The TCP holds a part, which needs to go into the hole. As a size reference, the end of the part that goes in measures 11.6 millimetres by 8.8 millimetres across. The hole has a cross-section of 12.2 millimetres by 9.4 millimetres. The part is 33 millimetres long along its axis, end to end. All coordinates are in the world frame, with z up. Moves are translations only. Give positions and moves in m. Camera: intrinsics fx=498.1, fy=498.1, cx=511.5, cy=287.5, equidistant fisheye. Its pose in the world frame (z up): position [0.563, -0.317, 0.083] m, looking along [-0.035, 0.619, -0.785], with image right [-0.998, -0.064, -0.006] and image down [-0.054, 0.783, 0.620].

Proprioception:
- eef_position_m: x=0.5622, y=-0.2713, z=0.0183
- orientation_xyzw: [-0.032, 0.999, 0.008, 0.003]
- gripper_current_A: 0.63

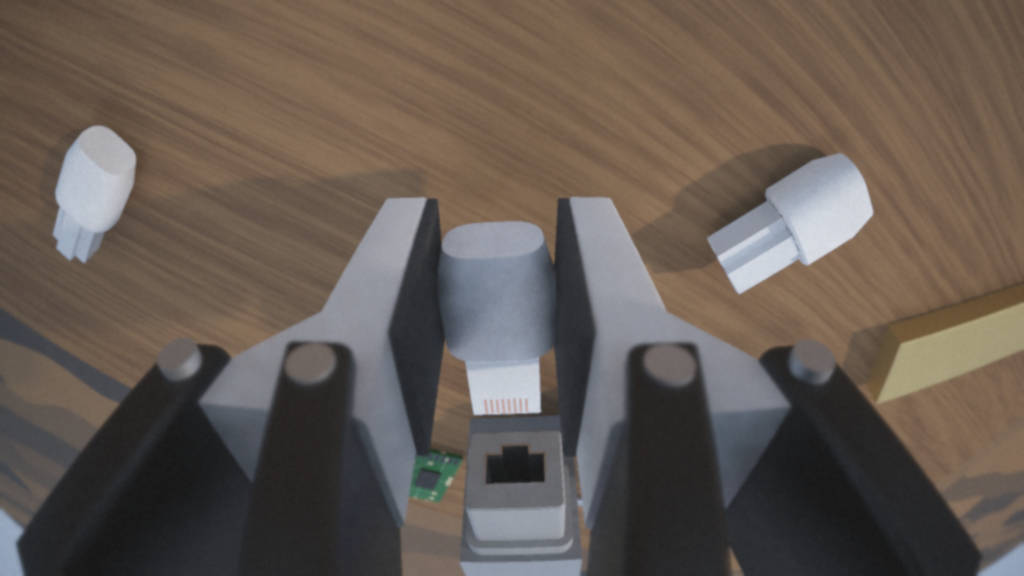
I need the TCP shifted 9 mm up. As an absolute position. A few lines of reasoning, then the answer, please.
Now at x=0.5622, y=-0.2713, z=0.0183
Move by x=0.0000, y=0.0000, z=0.0090
x: 0.5622 + 0.0000 = 0.5622
y: -0.2713 + 0.0000 = -0.2713
z: 0.0183 + 0.0090 = 0.0273
Final answer: x=0.5622, y=-0.2713, z=0.0273
